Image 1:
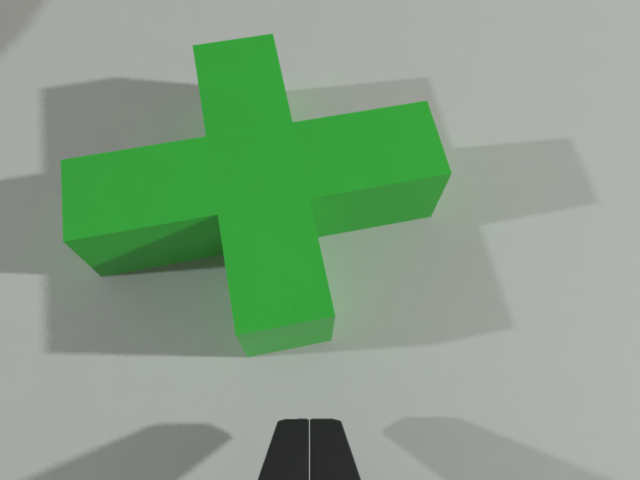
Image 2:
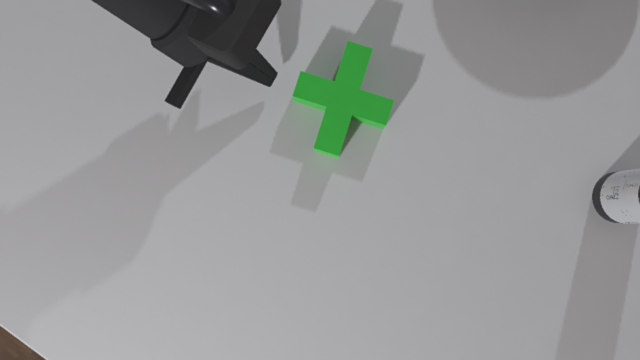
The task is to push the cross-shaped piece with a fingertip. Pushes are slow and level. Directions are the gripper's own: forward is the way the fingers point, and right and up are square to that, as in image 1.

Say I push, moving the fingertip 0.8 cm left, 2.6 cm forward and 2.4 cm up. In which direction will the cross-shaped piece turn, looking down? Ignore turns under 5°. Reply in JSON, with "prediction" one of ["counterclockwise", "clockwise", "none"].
{"prediction": "none"}
